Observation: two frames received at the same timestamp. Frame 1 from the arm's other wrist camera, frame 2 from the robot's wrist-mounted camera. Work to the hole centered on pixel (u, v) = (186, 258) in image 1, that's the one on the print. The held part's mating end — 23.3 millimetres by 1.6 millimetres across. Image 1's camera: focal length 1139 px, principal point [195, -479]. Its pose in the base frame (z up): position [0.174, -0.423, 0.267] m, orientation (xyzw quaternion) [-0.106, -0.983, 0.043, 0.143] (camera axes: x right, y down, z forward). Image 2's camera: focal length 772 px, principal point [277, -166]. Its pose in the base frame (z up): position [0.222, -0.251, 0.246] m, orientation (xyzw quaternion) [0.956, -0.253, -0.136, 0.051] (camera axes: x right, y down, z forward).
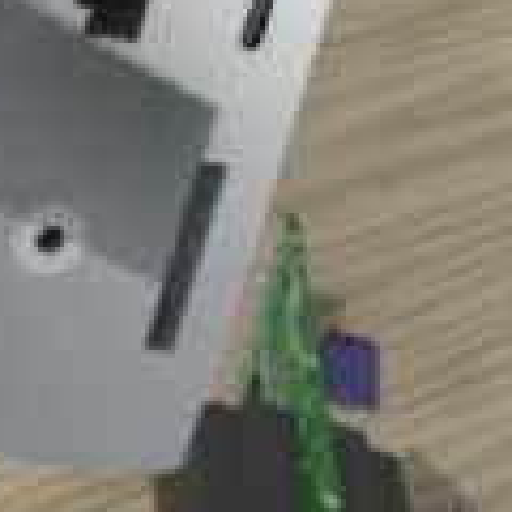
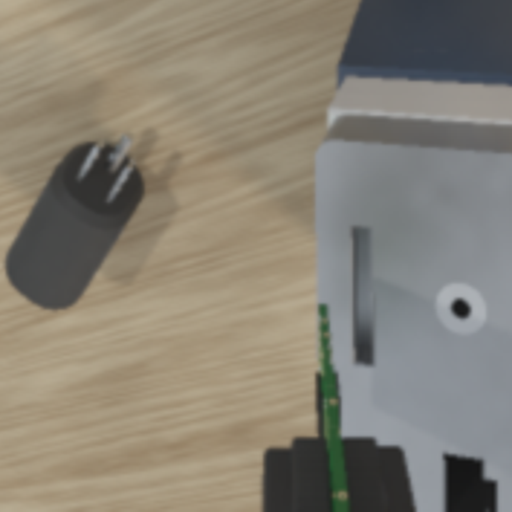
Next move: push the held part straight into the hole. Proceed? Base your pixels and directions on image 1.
Not yet. Tilt the held part's rear end 10.6° to the right and 9.1° away from the viewer, pivoting on its tip. Shift the held part 6.9 mm to the left and 1.7 mm away from the viewer. Then slide it straight in.
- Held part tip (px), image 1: [264, 310]
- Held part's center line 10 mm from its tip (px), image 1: [269, 372]
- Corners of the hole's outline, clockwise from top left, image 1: [200, 162], [227, 166], [171, 353], [144, 350]
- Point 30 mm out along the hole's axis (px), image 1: [247, 463]
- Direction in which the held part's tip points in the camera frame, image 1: [0.00, 0.01, 1.00]
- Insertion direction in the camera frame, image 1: [-0.22, -0.08, 0.97]
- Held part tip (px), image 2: [323, 370]
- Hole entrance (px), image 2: [362, 296]
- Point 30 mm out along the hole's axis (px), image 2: [335, 403]
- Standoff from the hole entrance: 14.8 mm
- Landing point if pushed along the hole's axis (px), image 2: [337, 321]
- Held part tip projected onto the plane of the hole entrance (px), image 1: [232, 224]
